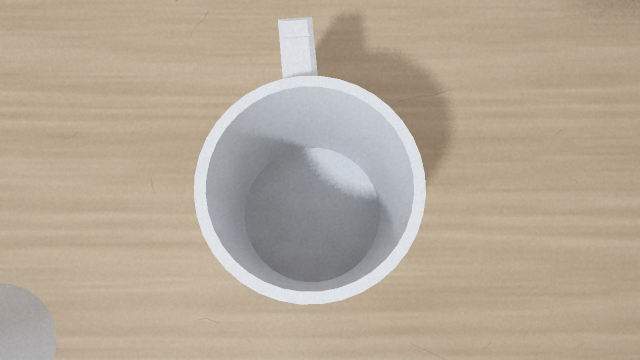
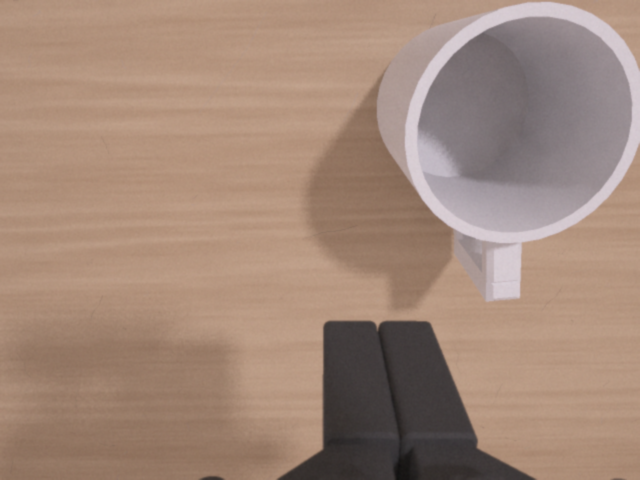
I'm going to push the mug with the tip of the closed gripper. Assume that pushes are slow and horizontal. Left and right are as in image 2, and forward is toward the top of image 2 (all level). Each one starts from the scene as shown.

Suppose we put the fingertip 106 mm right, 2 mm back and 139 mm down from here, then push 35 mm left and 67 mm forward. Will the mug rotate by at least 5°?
Yes.

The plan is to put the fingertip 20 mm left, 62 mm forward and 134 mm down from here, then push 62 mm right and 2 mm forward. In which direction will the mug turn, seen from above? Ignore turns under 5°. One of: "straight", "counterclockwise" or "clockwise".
clockwise
